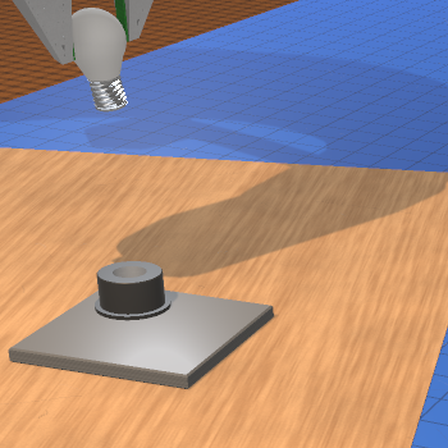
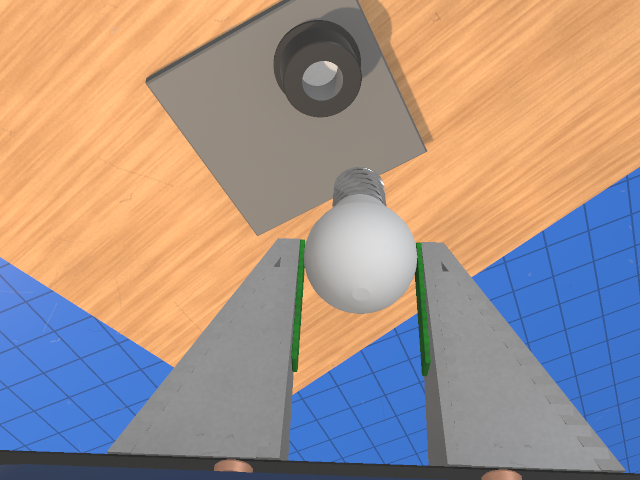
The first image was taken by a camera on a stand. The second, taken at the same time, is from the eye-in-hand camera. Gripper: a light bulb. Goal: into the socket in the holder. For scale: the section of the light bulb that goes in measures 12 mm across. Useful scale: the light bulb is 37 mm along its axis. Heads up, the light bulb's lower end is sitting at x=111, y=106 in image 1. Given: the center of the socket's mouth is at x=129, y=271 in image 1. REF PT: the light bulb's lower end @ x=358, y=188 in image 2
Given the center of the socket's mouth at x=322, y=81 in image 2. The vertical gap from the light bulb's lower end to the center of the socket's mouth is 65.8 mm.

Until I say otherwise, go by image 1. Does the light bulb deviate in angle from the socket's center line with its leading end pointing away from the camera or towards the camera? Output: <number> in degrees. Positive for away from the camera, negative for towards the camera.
5.3
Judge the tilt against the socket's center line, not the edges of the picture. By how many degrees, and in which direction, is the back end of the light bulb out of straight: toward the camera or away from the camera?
5.3°, toward the camera
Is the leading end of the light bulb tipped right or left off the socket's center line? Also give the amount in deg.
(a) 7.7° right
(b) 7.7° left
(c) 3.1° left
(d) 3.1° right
a
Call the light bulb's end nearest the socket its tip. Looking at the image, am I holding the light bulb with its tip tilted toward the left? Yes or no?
No
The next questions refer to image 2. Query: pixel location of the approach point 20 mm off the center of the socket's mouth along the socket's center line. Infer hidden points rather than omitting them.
x=331, y=107
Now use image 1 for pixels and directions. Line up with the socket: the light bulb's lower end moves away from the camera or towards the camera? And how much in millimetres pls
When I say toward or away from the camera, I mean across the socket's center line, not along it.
towards, 0.6 mm
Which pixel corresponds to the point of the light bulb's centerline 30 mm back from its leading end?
x=91, y=27
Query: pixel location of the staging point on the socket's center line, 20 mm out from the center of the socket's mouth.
x=124, y=223
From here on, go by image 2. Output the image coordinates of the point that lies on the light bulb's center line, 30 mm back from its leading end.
x=360, y=271
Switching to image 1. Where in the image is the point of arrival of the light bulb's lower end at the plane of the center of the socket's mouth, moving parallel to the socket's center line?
x=128, y=271
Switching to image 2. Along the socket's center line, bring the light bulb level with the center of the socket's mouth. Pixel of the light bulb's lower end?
x=322, y=78
